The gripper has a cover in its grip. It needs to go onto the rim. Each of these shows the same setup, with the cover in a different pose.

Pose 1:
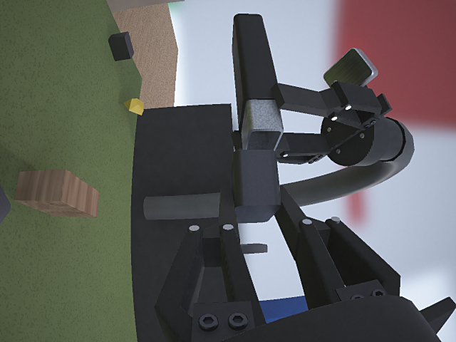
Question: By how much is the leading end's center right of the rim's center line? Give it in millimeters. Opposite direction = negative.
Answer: -9.1

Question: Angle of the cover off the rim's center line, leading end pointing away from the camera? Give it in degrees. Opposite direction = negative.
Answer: +2
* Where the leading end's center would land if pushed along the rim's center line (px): (248, 146)
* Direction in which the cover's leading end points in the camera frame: [-0.03, -0.92, 0.39]

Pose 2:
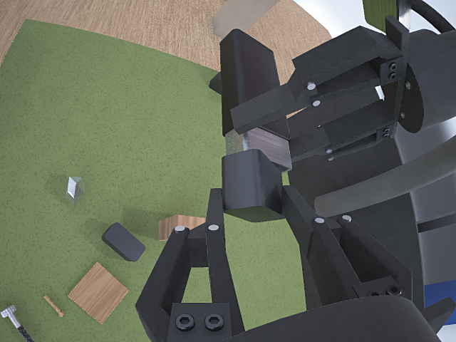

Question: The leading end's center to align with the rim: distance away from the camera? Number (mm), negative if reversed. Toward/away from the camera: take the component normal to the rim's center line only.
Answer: +6.7

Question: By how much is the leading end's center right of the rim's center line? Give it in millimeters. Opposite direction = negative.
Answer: -4.6

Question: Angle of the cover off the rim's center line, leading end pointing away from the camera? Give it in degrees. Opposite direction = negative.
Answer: +1
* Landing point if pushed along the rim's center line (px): (254, 164)
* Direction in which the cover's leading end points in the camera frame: [-0.03, -0.93, 0.37]

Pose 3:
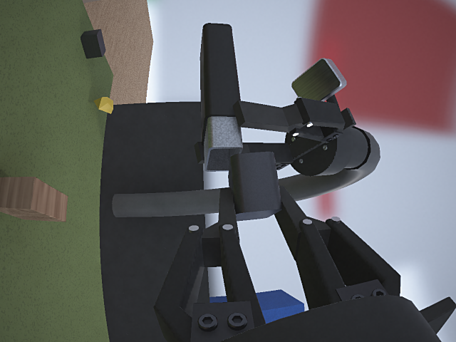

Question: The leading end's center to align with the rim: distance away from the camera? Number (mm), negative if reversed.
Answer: +11.7

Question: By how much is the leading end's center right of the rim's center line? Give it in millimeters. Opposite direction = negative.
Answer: +18.1

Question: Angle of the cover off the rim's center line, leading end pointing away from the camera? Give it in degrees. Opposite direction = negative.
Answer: -2
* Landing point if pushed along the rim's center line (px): (247, 152)
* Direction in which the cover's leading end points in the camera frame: [-0.09, -0.95, 0.28]

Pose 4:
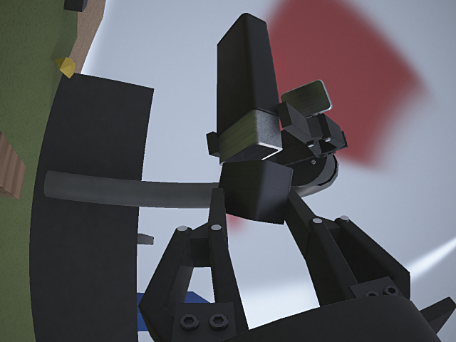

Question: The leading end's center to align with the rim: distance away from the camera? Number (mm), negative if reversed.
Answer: +5.2

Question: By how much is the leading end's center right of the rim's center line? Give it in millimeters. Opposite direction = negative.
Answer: +4.0

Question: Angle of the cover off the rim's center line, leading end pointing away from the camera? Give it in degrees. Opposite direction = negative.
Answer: -9
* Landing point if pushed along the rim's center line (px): (254, 154)
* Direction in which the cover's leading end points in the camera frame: [0.19, -0.97, 0.12]

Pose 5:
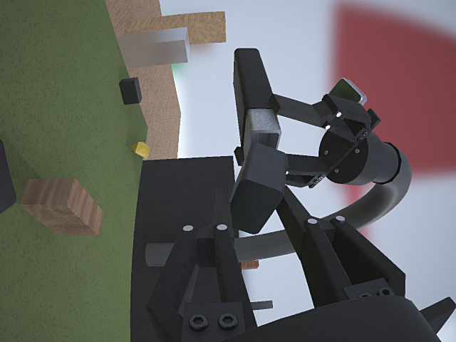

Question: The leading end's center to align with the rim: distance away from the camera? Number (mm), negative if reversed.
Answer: +1.6

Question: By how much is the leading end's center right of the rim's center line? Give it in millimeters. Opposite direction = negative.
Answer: -5.2

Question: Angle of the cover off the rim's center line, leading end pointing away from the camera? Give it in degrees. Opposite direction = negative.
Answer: +13
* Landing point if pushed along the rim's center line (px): (255, 152)
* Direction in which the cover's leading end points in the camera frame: [0.24, -0.68, 0.69]

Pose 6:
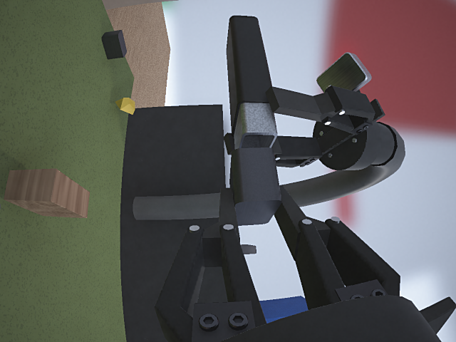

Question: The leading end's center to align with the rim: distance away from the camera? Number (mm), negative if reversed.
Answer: -0.2

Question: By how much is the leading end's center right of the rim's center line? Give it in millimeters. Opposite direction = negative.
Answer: -4.8

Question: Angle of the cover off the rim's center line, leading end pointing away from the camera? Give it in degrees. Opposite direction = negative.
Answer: +6
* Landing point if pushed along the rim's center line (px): (247, 150)
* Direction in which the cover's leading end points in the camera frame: [-0.06, -0.89, 0.45]
